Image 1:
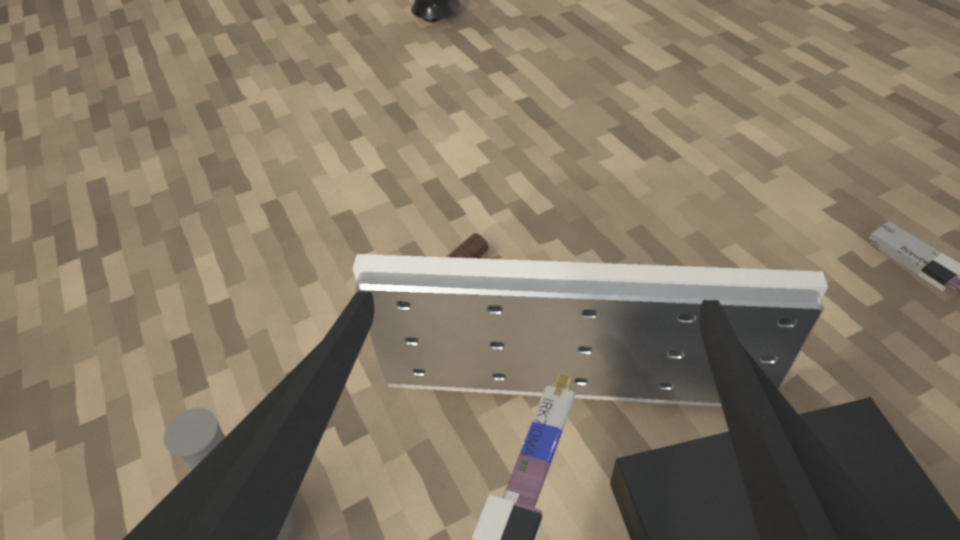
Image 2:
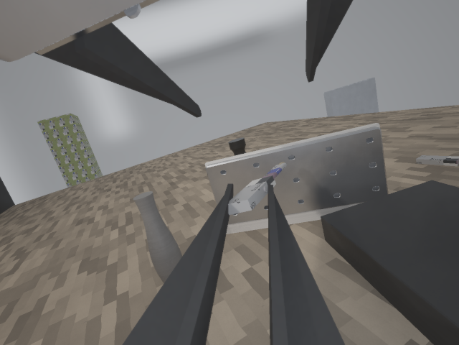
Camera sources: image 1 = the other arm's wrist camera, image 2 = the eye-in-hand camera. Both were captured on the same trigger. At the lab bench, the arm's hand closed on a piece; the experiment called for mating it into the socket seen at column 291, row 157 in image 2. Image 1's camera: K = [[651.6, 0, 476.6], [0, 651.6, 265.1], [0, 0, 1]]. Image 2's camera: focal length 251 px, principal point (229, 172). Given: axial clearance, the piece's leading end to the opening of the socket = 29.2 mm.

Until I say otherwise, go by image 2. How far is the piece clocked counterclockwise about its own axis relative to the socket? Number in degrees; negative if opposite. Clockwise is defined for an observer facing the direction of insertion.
8
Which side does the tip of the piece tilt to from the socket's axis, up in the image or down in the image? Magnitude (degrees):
Up, 1°
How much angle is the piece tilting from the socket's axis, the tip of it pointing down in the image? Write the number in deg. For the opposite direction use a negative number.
-1
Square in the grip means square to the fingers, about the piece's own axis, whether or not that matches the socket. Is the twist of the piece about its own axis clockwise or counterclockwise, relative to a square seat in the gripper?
Counterclockwise
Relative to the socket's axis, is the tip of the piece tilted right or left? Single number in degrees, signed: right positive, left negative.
17
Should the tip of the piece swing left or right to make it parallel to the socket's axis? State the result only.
Left
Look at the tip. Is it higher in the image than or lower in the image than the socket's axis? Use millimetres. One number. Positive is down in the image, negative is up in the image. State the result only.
-1.3
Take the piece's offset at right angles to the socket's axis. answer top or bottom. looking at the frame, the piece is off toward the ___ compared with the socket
top
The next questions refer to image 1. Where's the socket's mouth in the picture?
(589, 313)
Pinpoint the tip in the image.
(566, 376)
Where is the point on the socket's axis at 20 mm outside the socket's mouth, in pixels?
(590, 360)
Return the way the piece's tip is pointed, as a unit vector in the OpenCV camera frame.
[0.38, -0.67, 0.64]
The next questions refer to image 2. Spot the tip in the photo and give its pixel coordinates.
(282, 164)
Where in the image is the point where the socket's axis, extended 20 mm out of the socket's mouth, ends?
(292, 163)
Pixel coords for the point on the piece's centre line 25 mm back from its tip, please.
(274, 172)
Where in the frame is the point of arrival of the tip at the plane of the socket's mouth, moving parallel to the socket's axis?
(282, 155)
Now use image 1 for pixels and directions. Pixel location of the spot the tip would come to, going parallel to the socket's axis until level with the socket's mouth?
(567, 306)
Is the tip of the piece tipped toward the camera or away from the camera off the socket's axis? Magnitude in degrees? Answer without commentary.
Away, 5°
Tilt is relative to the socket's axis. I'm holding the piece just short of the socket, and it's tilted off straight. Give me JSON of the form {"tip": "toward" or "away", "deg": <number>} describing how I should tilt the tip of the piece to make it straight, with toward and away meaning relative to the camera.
{"tip": "toward", "deg": 5}
